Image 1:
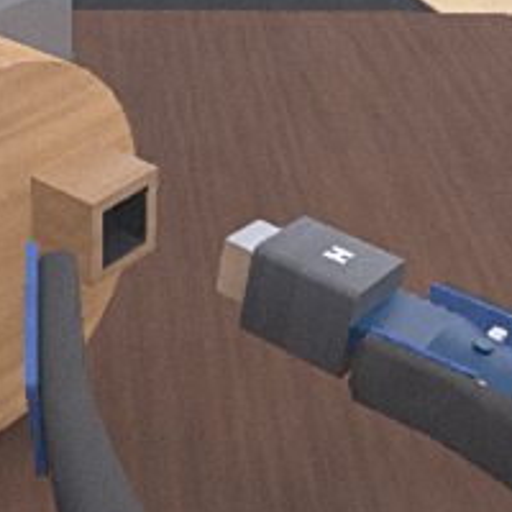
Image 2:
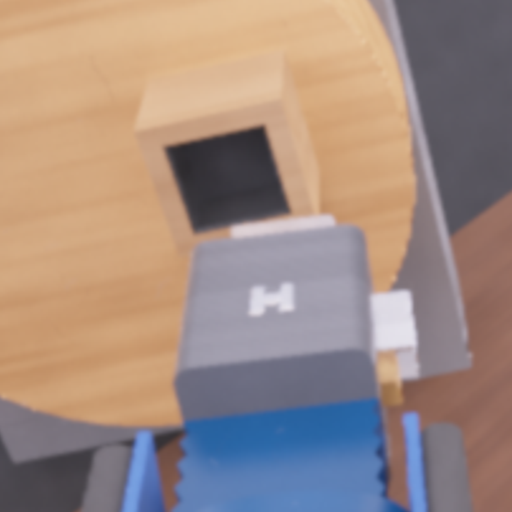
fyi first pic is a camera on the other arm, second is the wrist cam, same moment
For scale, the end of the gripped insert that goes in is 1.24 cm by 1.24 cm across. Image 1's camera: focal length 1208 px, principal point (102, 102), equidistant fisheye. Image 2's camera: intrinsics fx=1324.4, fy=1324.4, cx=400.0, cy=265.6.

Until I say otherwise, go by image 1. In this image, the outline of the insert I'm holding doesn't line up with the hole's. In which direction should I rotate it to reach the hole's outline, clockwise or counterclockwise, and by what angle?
Counterclockwise, 6°.
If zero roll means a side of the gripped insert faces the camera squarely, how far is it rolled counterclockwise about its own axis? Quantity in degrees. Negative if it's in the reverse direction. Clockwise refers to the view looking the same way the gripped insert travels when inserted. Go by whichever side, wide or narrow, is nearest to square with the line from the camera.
+33
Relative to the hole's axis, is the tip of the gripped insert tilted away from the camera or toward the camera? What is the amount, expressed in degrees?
Toward, 1°
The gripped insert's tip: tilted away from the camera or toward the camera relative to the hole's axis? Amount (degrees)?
Toward, 1°
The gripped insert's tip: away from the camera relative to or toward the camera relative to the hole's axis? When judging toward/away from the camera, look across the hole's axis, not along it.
Away
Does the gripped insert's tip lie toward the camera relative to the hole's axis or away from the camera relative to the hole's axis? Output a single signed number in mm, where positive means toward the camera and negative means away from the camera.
-8.0
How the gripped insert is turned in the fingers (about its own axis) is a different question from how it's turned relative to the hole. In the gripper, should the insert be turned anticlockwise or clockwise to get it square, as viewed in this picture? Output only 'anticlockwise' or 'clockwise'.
clockwise
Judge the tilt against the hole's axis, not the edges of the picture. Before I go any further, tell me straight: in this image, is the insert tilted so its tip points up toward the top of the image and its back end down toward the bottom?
Yes
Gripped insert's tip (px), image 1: (236, 254)
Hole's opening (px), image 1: (125, 227)
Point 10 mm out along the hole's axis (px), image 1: (161, 244)
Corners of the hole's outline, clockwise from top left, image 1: (104, 213), (146, 188), (144, 241), (104, 267)
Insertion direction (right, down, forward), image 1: [-0.75, -0.30, 0.59]
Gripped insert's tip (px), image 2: (289, 259)
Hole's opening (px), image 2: (228, 180)
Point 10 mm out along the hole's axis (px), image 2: (223, 215)
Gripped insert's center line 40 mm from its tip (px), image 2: (284, 477)
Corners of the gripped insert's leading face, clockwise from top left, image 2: (235, 226), (329, 214), (342, 292), (251, 303)
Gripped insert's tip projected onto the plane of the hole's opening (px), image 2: (293, 175)
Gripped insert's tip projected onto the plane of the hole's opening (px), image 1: (152, 216)
